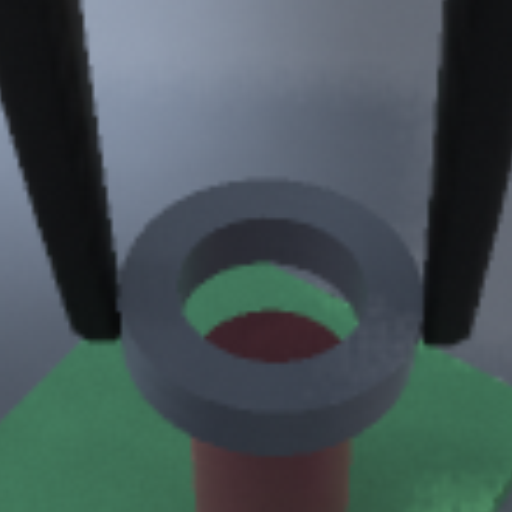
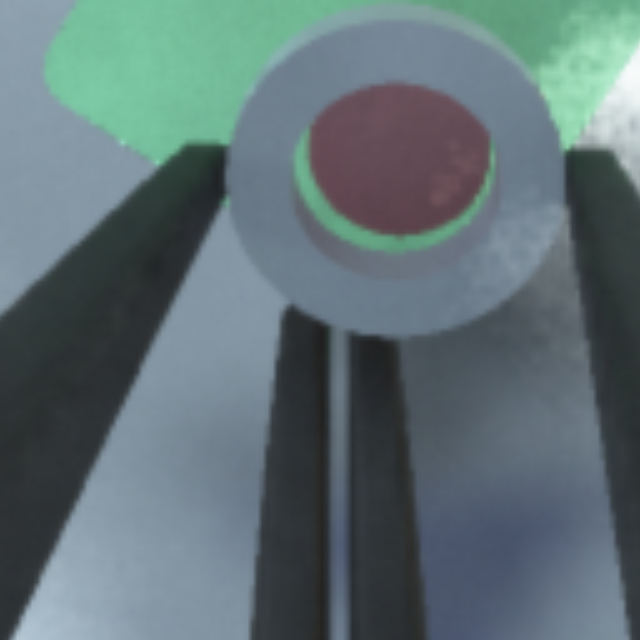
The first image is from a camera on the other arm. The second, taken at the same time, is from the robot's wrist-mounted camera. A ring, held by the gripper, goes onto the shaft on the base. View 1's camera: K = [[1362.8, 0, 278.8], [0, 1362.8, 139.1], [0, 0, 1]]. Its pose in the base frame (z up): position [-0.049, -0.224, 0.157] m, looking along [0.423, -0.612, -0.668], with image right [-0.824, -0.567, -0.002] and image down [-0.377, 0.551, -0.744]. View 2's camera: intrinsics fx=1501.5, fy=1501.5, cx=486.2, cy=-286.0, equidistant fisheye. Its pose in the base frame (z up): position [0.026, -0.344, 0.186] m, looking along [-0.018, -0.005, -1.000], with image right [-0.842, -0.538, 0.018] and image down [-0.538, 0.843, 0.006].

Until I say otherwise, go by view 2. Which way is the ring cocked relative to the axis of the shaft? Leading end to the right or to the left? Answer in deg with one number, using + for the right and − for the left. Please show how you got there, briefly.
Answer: Leading end at (394, 159)
10 mm back along its center line: (396, 192)
If it were straight, that would be at (390, 190)
The difference has a component of 6.5 px to the right
At about 10.76 px/mm, that's 6.5 / 10.76 = 0.6 mm
Its back end leans asin(0.6 / 10) = 3° that way, so its leading end points to the left
Answer: -3
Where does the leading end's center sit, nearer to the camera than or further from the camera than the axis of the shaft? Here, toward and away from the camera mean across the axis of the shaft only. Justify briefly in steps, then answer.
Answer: View 2: leading end at (394, 159), shaft at (399, 151)
View 1: leading end at (268, 332), shaft at (270, 374)
Let g be the gap along the axis, d the offset away from view 2's camera, and s the offset to the right in view 2
s ≈ -0.3 mm
In view 2 it looks 0.8 mm out along the axis: 0.3 g + 0.96 d = 0.8
In view 1 it looks 4.6 mm out along the axis: 0.62 g - 0.77 d - 0.15 s = 4.6
Solving: g = 6.0 mm, d = -1.1 mm
Answer: nearer
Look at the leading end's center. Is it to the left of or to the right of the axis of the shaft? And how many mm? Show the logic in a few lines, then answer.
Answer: Leading end at (394, 159), shaft at (399, 151)
Gap along the axis ≈ 6.0 mm
Pushed straight on, it lands at (397, 141)
Its miss has a component of 3.1 px to the left
Scale that way ≈ 9.68 px/mm
Offset = 3.1 / 9.68 = 0.3 mm
Answer: left, 0.3 mm
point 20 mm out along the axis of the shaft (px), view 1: (269, 251)
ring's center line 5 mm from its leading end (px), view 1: (271, 302)
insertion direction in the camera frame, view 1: [0.00, 0.74, 0.67]
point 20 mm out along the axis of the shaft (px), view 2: (390, 214)
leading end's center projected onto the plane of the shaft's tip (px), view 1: (269, 366)
